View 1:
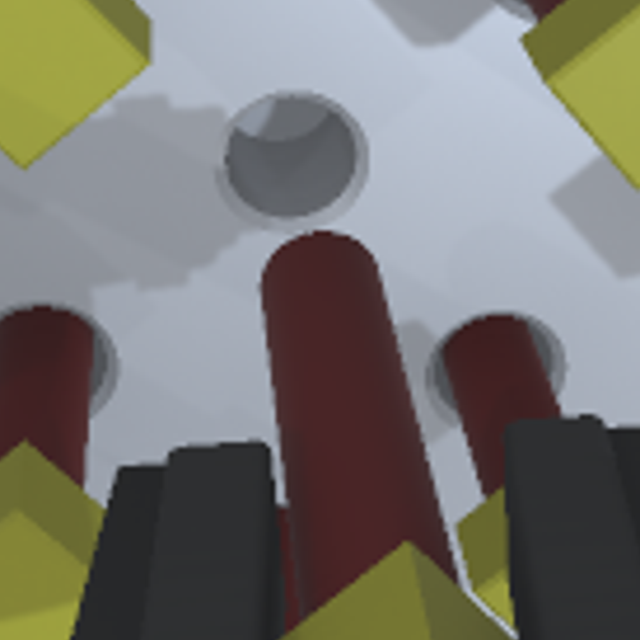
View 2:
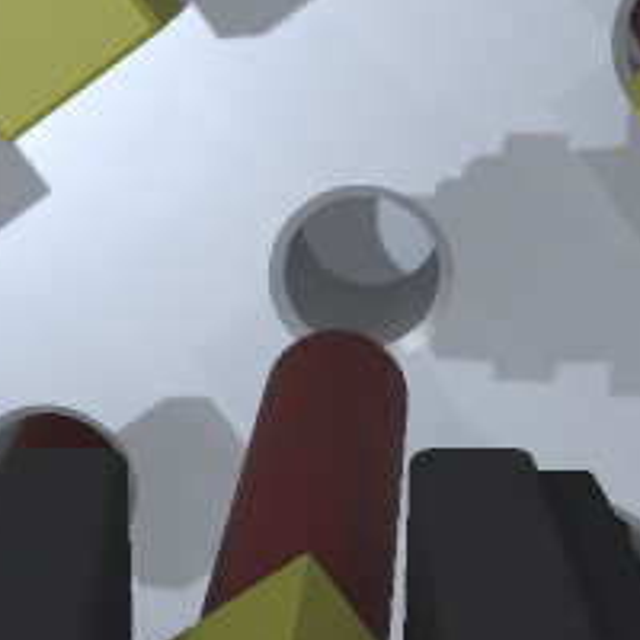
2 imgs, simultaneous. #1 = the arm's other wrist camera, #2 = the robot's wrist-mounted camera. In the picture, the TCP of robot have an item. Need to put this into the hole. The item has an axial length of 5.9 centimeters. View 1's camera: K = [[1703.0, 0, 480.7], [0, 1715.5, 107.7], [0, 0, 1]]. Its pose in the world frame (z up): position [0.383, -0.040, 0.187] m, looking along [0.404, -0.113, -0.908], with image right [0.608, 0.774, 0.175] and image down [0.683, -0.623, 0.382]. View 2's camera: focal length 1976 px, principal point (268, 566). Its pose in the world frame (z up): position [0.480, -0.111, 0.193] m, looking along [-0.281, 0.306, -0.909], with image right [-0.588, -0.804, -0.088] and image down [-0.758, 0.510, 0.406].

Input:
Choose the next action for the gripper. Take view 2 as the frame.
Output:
Shift the item 1 mm towards the camera. Then guide it straight in.
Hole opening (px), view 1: (292, 163)
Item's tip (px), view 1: (320, 285)
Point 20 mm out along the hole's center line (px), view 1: (308, 254)
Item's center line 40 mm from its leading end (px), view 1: (376, 576)
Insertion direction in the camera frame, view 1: [-0.17, -0.38, 0.91]
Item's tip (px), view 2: (336, 398)
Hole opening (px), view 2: (360, 277)
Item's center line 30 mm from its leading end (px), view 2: (306, 565)
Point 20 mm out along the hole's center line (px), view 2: (348, 348)
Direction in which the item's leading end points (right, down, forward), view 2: [0.09, -0.41, 0.91]
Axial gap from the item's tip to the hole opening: 28 mm
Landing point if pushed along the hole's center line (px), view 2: (355, 290)
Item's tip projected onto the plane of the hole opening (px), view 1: (295, 152)
